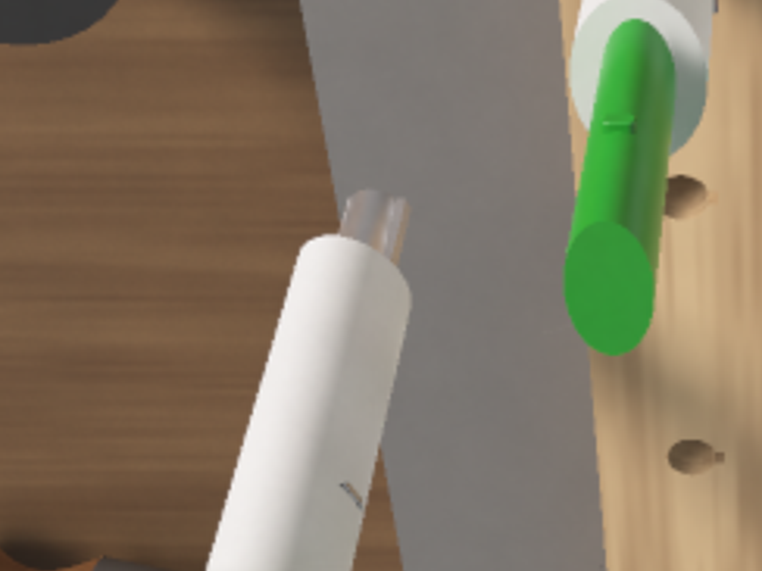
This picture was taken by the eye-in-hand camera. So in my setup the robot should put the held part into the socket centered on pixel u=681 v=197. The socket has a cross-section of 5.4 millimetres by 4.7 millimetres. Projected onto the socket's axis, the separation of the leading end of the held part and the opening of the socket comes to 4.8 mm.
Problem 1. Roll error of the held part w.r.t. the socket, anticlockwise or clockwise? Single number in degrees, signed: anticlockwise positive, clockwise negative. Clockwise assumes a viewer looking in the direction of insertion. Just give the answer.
13
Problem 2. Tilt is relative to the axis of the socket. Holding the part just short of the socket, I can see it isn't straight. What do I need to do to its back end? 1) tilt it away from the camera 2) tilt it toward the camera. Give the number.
2
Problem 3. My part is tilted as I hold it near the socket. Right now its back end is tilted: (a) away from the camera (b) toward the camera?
a
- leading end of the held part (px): [375, 206]
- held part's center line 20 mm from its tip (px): [321, 413]
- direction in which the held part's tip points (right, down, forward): [0.02, -0.73, 0.69]
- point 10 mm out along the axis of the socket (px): [675, 269]
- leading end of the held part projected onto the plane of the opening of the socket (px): [386, 173]
